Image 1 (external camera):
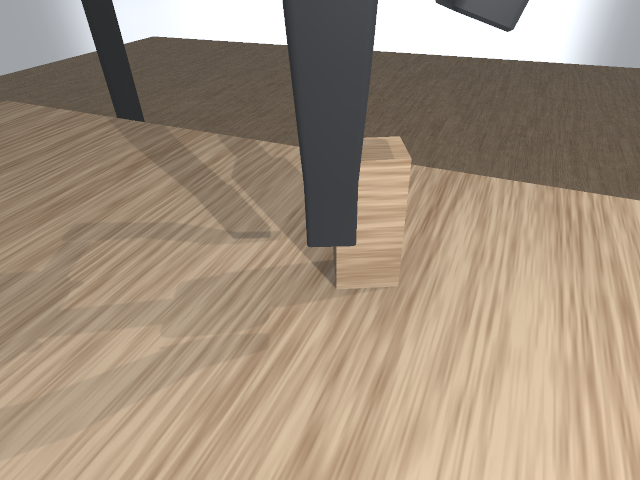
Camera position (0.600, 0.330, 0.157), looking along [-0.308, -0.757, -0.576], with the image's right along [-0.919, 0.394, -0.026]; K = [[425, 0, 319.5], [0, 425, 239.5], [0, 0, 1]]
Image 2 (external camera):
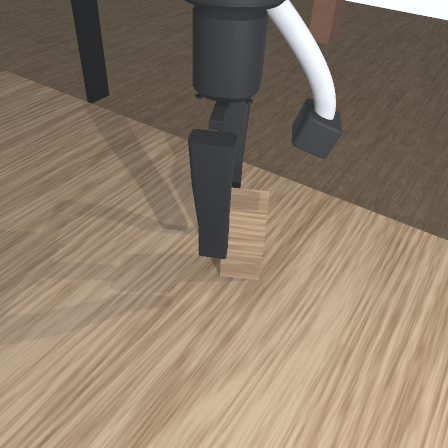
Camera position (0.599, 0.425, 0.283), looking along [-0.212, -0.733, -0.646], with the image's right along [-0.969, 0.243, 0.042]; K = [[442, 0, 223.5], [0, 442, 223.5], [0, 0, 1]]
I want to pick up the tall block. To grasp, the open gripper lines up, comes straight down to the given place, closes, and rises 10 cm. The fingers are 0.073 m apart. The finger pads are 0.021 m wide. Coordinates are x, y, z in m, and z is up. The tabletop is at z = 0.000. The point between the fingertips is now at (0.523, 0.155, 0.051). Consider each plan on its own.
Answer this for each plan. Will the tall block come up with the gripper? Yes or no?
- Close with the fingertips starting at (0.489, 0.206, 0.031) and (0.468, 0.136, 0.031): No
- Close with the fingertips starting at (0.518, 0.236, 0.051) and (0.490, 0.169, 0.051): No
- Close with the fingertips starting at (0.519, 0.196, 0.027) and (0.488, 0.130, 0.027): Yes
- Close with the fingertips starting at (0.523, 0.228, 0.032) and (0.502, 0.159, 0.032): No
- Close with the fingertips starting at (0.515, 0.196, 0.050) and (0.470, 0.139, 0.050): Yes
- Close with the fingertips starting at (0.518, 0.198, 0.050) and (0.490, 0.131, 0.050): Yes
